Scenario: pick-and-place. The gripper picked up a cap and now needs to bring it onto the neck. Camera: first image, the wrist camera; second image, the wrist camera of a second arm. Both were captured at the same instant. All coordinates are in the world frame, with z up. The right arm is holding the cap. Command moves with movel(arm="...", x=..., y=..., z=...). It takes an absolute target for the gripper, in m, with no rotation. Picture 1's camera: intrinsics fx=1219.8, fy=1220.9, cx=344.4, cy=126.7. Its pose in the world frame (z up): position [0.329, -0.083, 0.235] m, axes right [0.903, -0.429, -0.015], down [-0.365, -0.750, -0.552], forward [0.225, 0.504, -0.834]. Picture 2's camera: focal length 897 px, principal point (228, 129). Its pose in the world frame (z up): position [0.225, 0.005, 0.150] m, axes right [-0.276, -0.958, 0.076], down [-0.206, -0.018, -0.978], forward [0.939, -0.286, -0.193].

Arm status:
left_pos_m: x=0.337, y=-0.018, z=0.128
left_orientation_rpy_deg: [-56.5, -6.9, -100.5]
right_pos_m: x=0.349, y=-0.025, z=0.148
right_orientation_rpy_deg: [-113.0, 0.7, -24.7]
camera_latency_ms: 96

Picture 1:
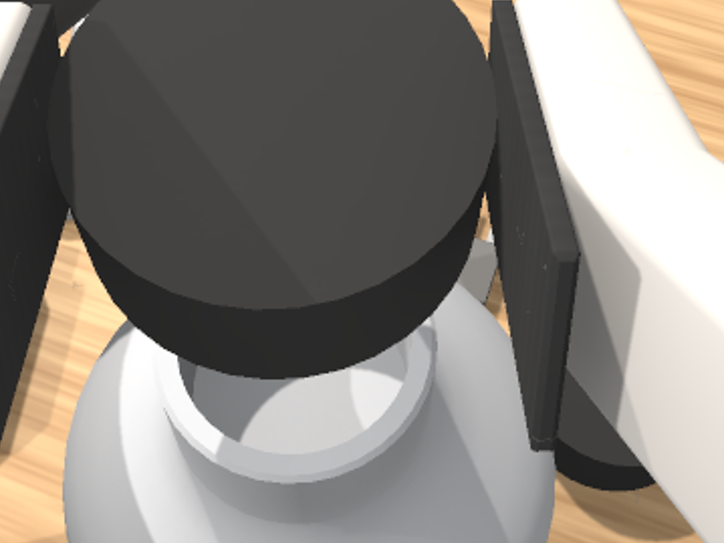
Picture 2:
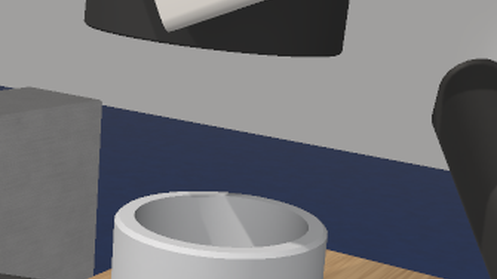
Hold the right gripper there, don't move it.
movel(arm="right", x=0.349, y=-0.025, z=0.148)
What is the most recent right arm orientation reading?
[-113.0, 0.7, -24.7]
